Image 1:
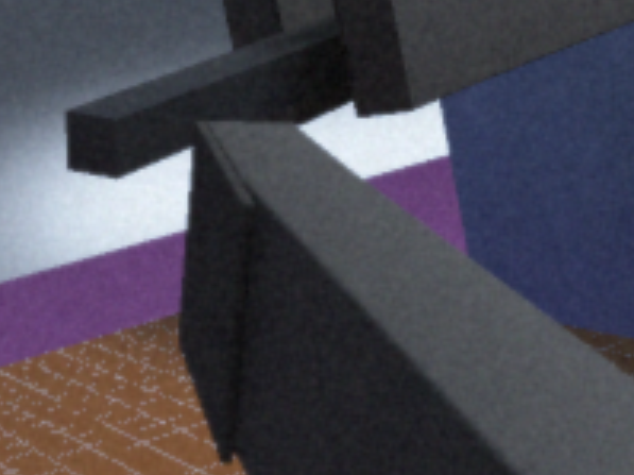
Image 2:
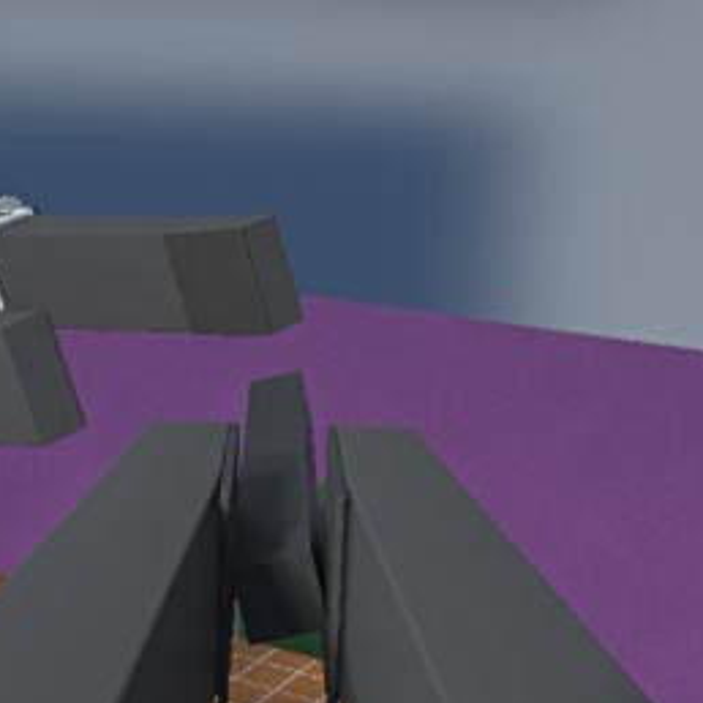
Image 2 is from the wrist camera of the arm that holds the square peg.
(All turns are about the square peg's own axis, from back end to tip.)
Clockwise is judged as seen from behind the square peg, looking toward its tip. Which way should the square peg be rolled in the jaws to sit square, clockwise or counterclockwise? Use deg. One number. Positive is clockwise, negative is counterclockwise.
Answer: 15
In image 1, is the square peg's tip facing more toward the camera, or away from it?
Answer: toward
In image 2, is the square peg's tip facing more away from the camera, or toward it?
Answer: away
